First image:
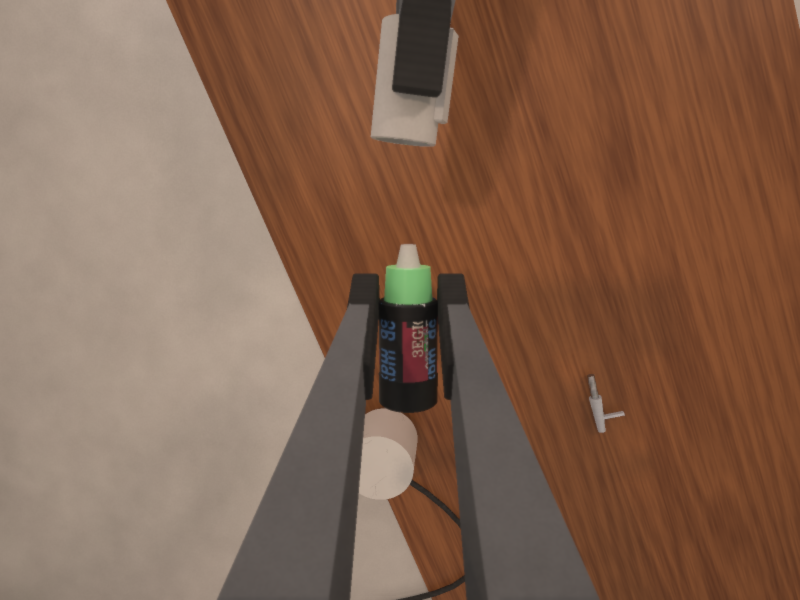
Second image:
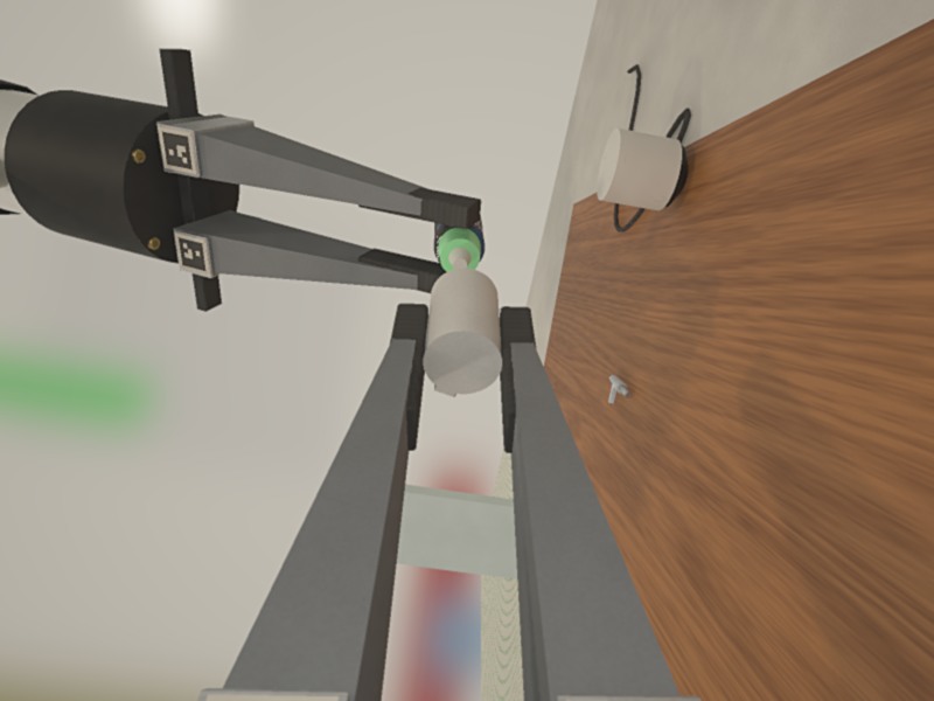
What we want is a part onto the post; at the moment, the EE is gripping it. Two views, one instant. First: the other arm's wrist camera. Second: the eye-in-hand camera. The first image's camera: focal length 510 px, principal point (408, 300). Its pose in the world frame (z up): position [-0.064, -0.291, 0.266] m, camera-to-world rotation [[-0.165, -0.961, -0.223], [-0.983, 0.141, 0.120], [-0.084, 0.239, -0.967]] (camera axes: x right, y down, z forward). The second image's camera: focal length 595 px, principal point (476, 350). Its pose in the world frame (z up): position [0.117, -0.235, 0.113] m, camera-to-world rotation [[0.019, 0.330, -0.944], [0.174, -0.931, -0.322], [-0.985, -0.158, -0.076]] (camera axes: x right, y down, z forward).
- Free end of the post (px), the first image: (408, 244)
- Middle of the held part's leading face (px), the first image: (403, 142)
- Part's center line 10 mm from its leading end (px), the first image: (407, 107)
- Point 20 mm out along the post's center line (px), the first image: (408, 178)
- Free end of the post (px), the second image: (460, 265)
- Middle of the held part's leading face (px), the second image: (464, 297)
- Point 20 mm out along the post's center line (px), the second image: (461, 288)
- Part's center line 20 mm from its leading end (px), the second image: (463, 336)
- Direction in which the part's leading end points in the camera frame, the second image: [0.00, -0.58, 0.81]
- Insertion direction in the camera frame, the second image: [-0.04, -0.48, 0.87]
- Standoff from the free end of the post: 30.7 mm
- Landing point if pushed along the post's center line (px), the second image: (462, 260)
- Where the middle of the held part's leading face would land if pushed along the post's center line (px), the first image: (403, 244)
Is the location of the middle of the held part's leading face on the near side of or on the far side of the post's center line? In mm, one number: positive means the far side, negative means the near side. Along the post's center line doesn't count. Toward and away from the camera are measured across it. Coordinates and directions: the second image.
-1.5
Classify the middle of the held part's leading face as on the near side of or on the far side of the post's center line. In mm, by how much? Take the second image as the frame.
Near side, 1.5 mm
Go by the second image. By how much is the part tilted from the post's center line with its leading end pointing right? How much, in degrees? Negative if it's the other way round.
3
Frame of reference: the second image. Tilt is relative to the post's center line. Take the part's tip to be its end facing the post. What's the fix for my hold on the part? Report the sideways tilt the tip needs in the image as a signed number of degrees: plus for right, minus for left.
-3°
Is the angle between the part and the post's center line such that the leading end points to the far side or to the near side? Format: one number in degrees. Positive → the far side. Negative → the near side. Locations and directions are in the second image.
-7
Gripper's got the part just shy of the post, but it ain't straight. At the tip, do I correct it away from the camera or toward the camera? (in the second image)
Away
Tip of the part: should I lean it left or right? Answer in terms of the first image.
Right.
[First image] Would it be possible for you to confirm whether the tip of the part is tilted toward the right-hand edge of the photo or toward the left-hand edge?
It is tilted toward the left-hand edge.
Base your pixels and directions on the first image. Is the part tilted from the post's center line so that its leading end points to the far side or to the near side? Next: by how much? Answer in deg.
Far side, 2°
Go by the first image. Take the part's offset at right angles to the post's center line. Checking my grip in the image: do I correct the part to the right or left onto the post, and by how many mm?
Right, 1.6 mm
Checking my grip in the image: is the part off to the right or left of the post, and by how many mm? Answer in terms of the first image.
Left, 1.6 mm
